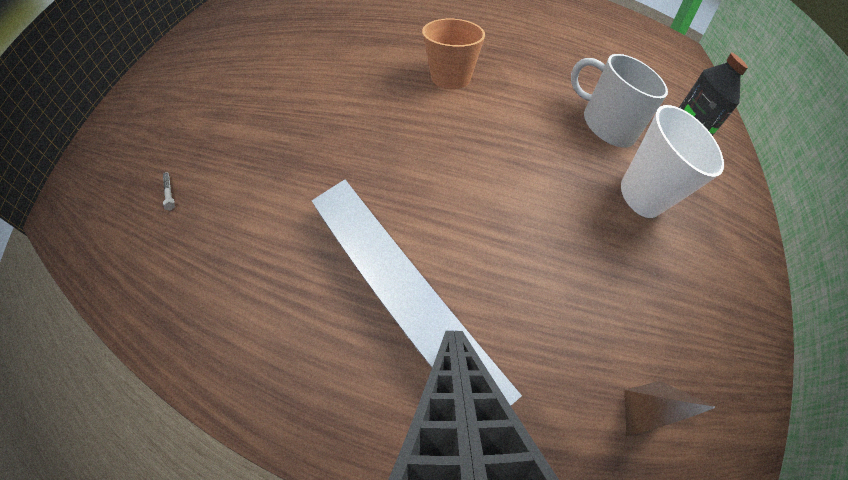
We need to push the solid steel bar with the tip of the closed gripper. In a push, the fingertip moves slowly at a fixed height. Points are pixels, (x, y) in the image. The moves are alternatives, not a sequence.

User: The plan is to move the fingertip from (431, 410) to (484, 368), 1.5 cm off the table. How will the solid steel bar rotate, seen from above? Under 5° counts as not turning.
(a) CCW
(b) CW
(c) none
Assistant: a

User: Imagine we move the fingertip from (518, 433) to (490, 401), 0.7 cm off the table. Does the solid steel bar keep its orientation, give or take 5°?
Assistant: Yes.
